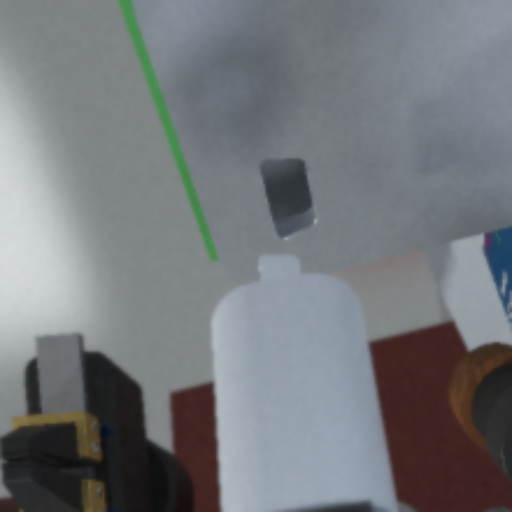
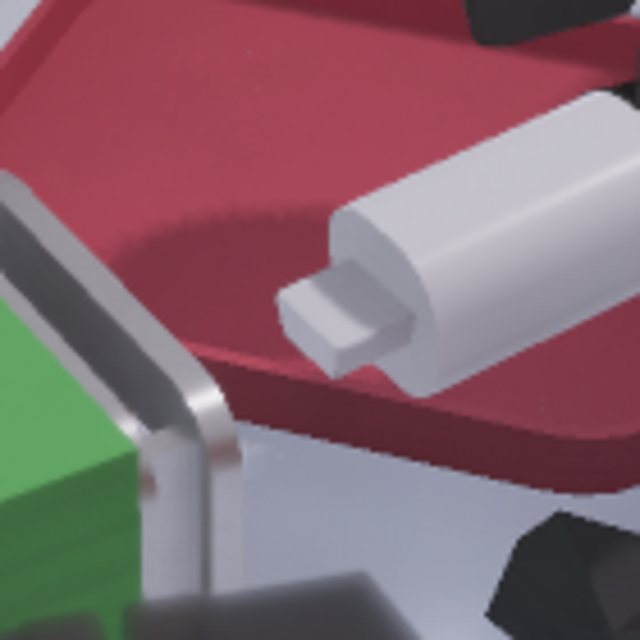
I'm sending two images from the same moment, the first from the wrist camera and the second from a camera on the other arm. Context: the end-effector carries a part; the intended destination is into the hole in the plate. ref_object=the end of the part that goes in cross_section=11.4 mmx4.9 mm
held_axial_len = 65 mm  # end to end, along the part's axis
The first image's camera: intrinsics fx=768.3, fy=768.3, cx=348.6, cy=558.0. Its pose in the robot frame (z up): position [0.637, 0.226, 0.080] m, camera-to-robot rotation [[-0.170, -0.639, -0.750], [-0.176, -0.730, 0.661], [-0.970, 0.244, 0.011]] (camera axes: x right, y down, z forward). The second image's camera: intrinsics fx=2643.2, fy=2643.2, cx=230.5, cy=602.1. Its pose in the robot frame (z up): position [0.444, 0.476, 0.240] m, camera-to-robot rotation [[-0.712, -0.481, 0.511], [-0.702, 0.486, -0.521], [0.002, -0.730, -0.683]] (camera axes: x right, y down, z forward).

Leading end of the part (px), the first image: (285, 285)
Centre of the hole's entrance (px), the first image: (290, 198)
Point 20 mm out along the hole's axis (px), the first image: (316, 296)
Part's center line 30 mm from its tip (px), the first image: (307, 470)
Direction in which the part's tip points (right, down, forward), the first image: [-0.12, -0.88, 0.47]
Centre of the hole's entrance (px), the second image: (161, 426)
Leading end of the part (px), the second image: (307, 338)
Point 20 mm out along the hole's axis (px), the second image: (333, 360)
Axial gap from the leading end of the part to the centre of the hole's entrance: 17.0 mm
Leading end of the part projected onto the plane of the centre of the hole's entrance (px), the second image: (159, 394)
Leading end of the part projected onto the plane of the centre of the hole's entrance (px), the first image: (264, 202)

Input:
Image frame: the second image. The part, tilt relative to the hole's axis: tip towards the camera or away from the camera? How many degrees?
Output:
Away, 3°

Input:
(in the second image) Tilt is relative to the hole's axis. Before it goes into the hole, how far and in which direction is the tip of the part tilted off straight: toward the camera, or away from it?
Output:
3° away from the camera

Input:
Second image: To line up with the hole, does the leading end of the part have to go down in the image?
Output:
Yes

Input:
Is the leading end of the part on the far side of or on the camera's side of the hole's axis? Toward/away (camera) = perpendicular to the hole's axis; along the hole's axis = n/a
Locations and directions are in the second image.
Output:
Camera's side

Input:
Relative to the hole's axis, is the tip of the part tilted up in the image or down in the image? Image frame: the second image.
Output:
Down

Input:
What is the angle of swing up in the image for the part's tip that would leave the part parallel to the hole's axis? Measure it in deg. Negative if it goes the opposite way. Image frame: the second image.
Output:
4
